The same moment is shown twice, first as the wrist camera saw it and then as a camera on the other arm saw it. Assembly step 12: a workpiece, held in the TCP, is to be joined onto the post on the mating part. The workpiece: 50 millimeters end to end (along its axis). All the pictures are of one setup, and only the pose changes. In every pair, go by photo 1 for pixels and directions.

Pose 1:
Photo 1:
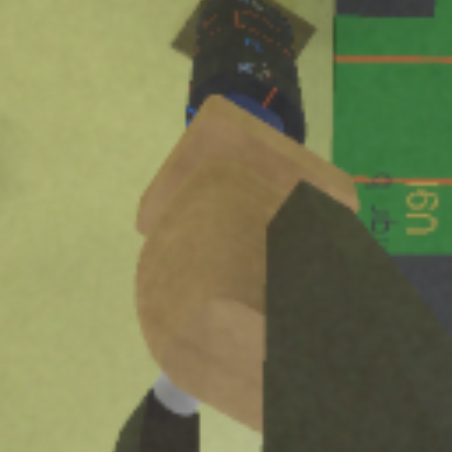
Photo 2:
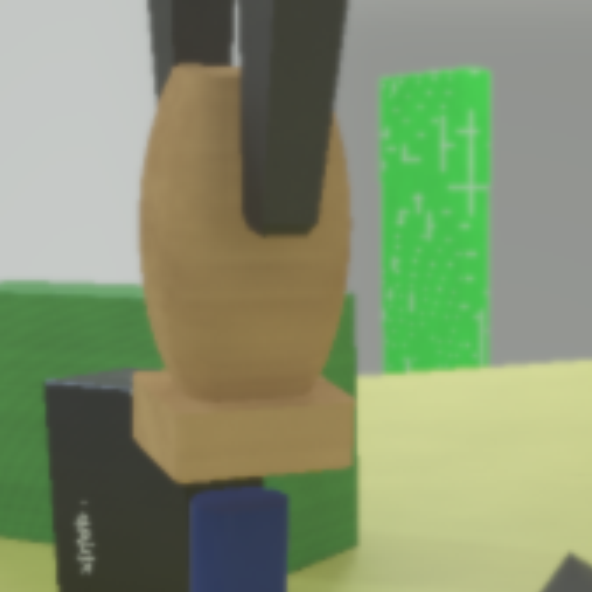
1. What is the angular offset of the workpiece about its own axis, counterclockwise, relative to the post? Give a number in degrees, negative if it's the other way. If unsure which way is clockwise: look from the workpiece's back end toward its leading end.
0
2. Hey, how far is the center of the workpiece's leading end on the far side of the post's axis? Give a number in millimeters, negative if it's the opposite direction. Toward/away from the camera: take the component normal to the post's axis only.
0
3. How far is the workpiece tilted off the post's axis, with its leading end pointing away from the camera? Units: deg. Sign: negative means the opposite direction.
0
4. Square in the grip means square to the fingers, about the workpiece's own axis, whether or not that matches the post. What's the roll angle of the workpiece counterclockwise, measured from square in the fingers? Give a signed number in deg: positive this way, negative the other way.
0
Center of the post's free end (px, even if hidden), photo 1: (246, 173)
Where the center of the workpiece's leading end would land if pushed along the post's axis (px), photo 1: (246, 173)

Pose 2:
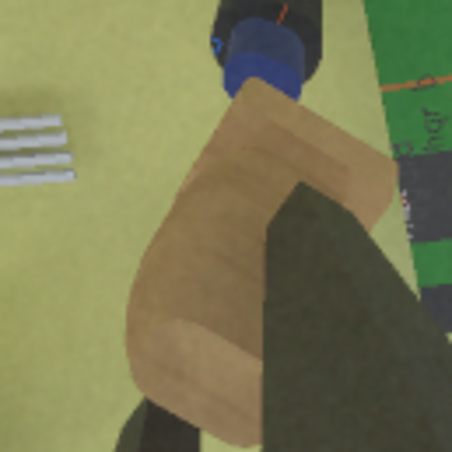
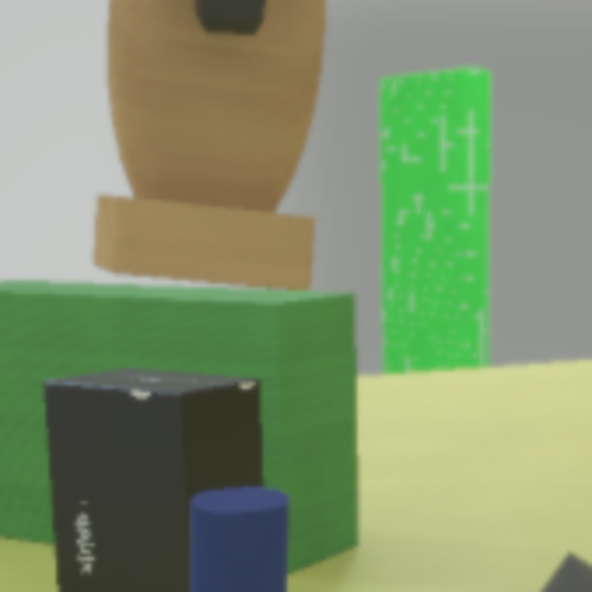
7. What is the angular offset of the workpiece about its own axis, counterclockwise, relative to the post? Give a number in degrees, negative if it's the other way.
-8
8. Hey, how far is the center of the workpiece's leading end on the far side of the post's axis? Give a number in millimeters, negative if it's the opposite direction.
2
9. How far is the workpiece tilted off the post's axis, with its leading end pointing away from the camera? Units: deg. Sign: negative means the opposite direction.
-5
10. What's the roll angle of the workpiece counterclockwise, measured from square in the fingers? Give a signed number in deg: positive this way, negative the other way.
3
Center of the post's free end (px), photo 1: (262, 83)
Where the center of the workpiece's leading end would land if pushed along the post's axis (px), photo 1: (293, 100)
